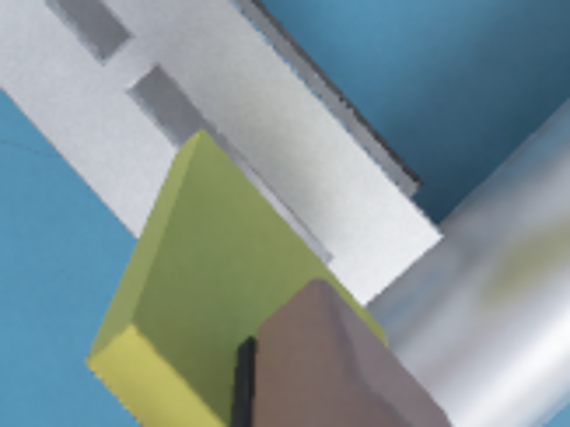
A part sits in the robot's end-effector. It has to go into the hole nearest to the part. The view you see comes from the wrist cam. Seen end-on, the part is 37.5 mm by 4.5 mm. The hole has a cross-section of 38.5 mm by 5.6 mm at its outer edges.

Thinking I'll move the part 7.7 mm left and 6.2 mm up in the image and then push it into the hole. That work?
Yes. It's already straight, so go ahead.
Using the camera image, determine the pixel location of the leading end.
(280, 239)
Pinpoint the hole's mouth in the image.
(229, 173)
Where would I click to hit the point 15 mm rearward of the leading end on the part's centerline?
(280, 273)
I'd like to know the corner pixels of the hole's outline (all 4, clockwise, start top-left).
(128, 90), (156, 65), (329, 257), (301, 282)
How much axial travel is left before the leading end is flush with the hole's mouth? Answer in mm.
Hard to tell from nearly end-on: about 0 to 16 mm. A side view would settle it.
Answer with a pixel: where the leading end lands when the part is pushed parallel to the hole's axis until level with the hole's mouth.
(280, 215)
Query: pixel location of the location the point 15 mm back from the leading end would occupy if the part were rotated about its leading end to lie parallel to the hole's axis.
(280, 273)
